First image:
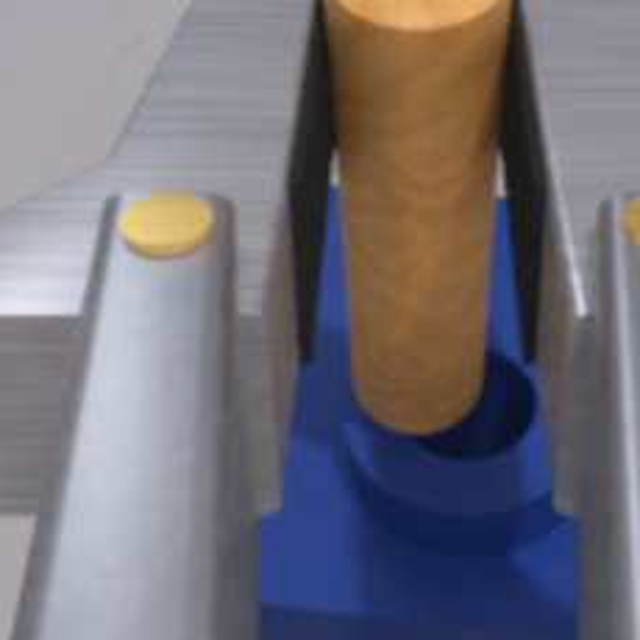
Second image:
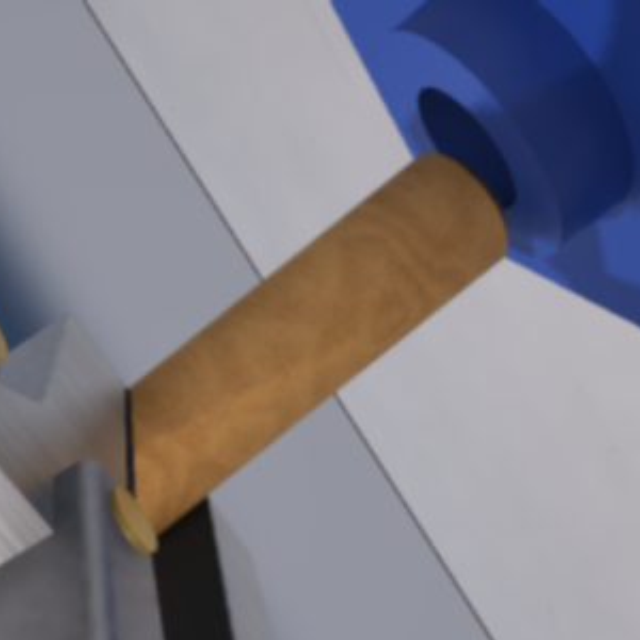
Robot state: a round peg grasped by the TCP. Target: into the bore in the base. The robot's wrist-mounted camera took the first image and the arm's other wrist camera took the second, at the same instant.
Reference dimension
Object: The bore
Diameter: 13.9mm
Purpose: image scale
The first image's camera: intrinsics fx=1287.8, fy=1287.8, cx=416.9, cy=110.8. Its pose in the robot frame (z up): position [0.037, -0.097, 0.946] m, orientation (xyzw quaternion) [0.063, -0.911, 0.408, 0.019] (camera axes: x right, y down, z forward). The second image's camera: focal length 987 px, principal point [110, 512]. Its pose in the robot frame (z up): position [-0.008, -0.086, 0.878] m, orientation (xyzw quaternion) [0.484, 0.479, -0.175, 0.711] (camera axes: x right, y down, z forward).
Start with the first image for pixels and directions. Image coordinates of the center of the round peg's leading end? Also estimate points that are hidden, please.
[417, 379]

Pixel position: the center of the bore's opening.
[467, 401]

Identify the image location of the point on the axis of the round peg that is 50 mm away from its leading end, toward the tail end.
[417, 24]

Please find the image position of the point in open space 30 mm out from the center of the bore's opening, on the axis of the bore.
[455, 187]

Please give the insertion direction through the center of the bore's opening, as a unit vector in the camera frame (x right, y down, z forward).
[0.06, 0.76, 0.65]

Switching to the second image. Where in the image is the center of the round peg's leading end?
[465, 203]

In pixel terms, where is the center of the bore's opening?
[465, 149]

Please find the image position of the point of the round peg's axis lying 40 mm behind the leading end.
[144, 460]

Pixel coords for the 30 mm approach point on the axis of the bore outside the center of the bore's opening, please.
[212, 355]

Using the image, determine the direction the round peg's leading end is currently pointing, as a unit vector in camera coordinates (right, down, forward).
[0.78, -0.62, -0.01]

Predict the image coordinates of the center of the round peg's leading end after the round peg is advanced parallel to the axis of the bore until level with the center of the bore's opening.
[482, 190]

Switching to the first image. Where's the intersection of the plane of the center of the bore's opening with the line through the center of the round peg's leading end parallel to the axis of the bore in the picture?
[418, 391]

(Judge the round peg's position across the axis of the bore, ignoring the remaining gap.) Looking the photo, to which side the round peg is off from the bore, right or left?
Left

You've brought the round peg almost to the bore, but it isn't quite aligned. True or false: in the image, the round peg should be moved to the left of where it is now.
False

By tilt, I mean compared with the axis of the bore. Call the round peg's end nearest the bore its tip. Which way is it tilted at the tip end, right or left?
left

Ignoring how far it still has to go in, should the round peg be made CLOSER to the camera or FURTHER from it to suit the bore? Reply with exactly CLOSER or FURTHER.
CLOSER

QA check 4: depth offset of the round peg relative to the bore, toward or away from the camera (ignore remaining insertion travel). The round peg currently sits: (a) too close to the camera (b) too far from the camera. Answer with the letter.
b

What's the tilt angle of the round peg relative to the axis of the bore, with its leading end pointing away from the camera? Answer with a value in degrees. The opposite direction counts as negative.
8

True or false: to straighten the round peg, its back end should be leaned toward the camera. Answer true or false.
false

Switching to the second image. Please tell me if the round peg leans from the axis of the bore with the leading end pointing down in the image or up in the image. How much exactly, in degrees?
0 degrees

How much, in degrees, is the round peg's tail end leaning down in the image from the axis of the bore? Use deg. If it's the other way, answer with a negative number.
0
